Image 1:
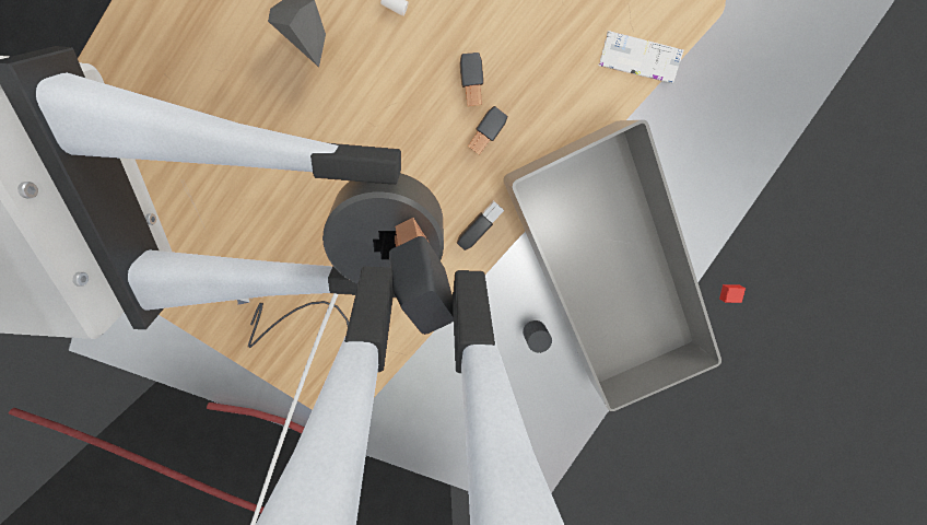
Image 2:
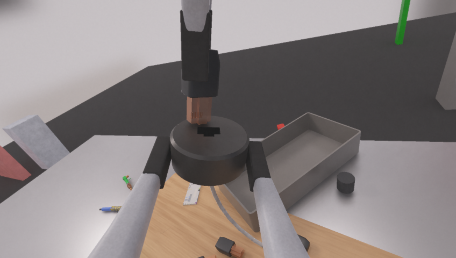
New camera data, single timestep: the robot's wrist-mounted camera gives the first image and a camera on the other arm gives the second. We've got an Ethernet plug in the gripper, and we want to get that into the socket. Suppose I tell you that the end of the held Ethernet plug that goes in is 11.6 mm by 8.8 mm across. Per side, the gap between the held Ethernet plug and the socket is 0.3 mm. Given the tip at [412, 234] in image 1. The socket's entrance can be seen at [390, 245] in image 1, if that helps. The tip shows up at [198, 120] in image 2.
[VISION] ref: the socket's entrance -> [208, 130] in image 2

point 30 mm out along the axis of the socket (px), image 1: [381, 305]
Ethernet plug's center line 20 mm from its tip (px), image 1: [419, 271]
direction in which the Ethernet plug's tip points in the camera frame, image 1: [-0.20, -0.61, 0.77]
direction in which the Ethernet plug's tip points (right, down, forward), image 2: [-0.09, 0.92, 0.38]
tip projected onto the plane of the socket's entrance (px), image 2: [198, 122]
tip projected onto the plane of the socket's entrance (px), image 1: [412, 231]

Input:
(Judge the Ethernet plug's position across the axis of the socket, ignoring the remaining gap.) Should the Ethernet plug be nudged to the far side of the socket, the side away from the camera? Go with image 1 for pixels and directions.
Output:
Yes

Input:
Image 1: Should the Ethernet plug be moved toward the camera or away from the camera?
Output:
away from the camera

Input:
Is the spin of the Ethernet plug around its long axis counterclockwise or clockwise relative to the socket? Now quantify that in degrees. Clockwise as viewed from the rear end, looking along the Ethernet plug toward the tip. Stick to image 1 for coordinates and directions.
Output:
counterclockwise, 26°

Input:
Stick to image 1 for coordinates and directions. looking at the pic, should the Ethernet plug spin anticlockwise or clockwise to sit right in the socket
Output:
clockwise

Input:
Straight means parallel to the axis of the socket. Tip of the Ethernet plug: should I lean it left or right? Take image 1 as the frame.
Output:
Right.

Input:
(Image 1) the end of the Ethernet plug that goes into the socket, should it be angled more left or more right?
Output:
right
